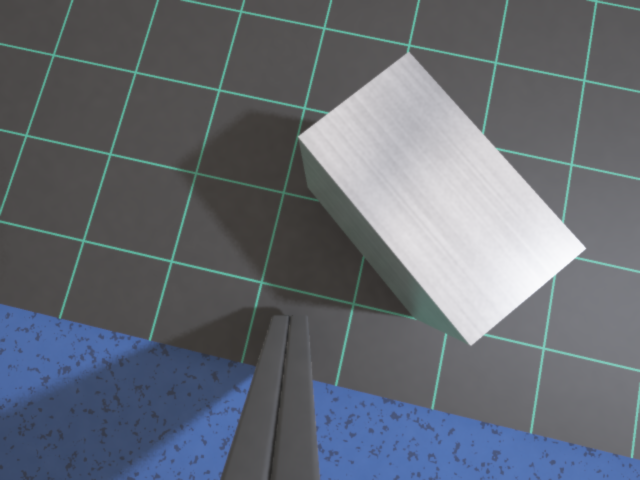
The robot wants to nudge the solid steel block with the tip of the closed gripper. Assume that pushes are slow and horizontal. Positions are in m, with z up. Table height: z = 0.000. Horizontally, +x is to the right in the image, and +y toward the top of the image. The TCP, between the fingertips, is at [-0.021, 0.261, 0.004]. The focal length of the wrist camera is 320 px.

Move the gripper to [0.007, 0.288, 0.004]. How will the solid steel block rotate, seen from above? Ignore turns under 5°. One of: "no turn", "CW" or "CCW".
no turn

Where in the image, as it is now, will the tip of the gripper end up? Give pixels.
[382, 236]

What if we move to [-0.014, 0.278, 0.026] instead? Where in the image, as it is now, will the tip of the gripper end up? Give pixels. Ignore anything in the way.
[310, 266]
